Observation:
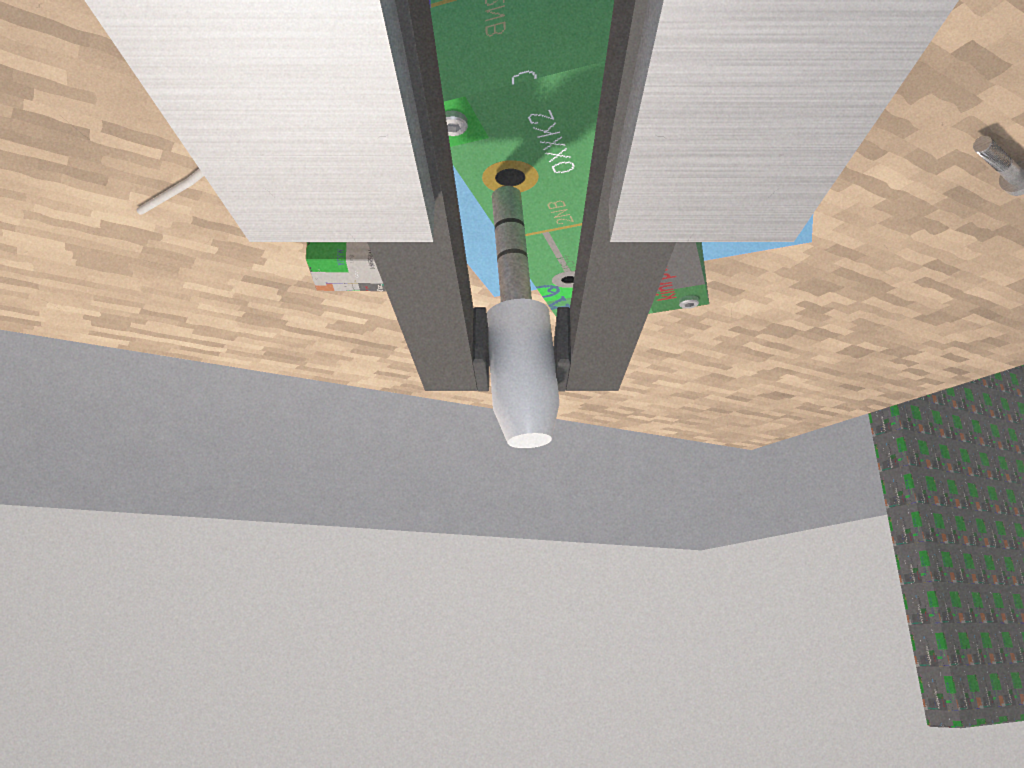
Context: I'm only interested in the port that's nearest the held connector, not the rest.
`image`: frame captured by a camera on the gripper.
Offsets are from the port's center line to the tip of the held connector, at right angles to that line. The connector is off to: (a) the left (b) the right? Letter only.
a

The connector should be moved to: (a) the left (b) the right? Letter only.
b

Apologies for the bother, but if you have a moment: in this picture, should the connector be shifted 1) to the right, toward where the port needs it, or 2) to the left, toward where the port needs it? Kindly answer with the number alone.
1

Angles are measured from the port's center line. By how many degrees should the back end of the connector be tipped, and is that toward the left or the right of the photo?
3°, toward the left.

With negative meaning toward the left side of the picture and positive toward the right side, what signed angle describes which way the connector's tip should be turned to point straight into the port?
+3°

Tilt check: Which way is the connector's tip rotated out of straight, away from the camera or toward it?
The tip is rotated 3° away from the camera.

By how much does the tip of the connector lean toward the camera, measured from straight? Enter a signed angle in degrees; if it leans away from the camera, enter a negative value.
-3°

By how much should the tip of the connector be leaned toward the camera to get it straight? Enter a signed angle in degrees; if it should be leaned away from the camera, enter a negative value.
3°
